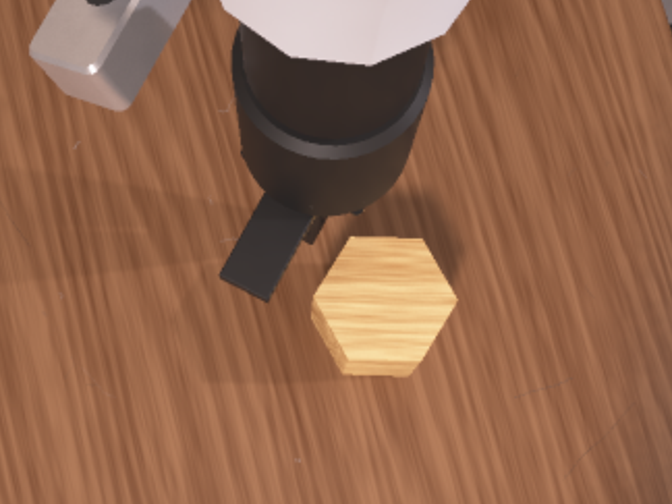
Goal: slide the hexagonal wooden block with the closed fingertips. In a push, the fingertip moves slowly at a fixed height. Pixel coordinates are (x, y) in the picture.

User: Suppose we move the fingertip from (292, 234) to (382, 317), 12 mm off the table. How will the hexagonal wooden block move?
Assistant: It slides along with almost no turn.
